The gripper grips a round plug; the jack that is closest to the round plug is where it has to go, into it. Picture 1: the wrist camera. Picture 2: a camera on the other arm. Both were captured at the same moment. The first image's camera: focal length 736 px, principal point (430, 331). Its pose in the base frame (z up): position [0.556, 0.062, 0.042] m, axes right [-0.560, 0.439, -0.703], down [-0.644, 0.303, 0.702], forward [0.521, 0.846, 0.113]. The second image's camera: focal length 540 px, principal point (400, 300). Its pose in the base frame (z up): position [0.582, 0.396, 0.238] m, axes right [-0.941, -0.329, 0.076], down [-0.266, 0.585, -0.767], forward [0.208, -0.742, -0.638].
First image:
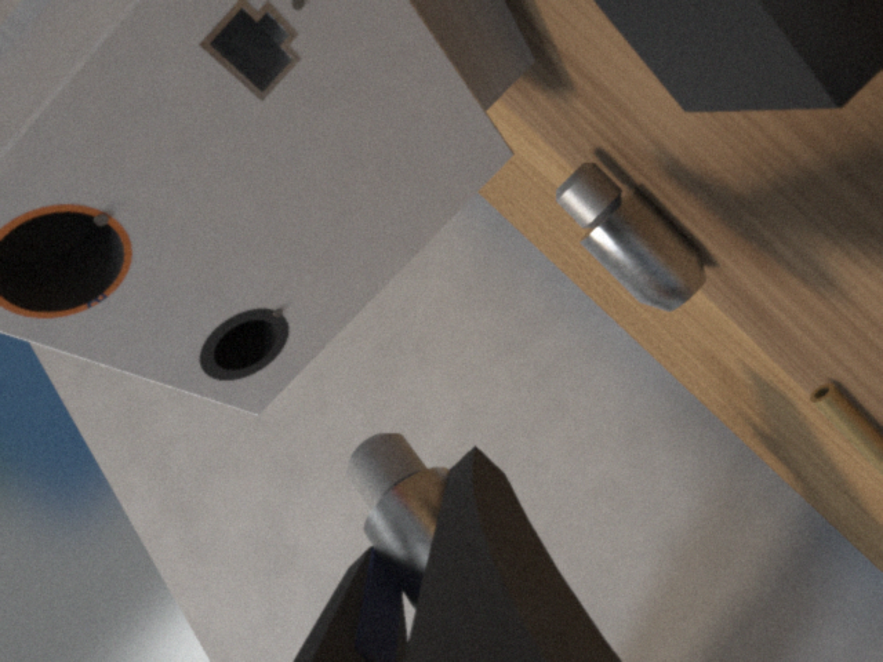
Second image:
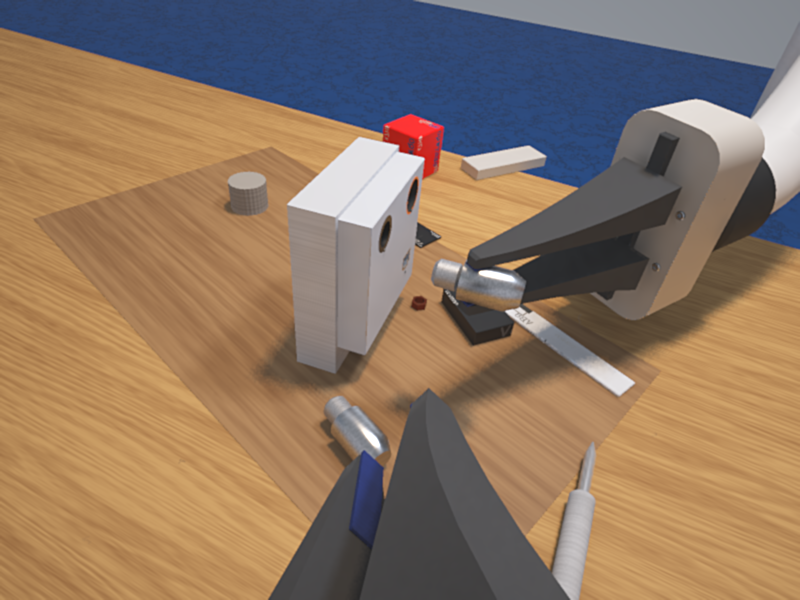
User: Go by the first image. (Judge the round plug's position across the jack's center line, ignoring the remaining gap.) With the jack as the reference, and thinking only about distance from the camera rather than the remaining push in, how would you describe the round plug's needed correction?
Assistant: Closer to the camera
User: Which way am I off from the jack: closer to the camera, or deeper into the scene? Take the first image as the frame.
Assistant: Deeper into the scene.
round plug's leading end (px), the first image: (370, 449)
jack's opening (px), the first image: (245, 345)
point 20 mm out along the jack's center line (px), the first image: (290, 413)
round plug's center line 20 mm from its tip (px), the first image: (426, 527)
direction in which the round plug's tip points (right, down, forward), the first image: [-0.56, -0.64, 0.52]
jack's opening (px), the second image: (385, 234)
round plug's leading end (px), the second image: (434, 271)
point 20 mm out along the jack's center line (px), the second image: (422, 243)
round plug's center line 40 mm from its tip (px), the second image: (515, 293)
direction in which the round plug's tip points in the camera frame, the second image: [-0.94, -0.27, 0.21]
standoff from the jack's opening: 30.6 mm
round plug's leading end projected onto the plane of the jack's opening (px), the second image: (375, 255)
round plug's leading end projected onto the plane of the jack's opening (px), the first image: (299, 349)
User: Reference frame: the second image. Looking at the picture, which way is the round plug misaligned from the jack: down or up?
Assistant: Down
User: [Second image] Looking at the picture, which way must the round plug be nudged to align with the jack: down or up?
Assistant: Up
